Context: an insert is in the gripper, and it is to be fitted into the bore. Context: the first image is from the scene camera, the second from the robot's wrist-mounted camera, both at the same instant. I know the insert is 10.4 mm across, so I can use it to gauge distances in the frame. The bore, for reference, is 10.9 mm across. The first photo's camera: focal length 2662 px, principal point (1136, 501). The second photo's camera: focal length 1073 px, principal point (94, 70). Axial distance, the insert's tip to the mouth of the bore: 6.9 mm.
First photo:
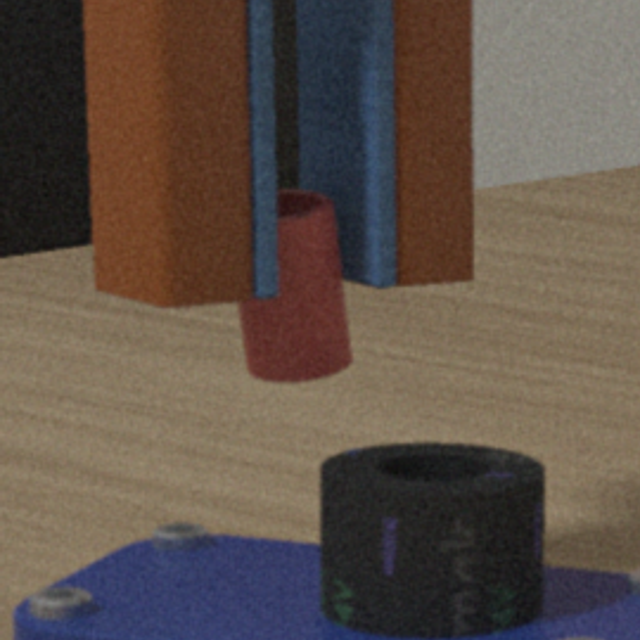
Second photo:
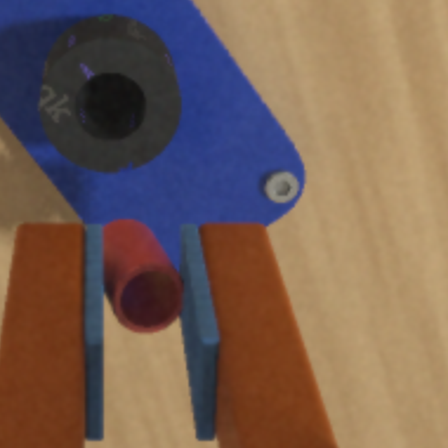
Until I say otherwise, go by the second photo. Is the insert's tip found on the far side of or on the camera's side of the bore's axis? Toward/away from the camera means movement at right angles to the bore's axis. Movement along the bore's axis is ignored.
far side
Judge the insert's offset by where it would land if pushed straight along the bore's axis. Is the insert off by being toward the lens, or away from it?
Away from the lens, 20.7 mm.
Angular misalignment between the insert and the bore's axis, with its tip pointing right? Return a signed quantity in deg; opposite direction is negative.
-11
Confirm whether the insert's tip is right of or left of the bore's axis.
right
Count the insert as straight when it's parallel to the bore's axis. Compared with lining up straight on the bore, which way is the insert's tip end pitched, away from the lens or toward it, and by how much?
Away from the lens, 4°
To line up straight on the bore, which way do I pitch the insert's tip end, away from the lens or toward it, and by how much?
Toward the lens, 4°
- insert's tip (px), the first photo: (300, 363)
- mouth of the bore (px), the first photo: (433, 467)
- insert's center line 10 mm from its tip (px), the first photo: (287, 271)
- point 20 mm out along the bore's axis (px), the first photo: (435, 266)
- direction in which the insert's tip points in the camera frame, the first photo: [0.00, 0.91, 0.42]
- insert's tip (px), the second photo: (123, 251)
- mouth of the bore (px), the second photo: (110, 107)
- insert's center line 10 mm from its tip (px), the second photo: (138, 278)
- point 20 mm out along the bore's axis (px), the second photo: (112, 156)
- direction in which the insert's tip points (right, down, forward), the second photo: [-0.19, -0.22, 0.96]
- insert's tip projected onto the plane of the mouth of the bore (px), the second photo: (122, 231)
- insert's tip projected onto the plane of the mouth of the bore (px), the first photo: (300, 429)
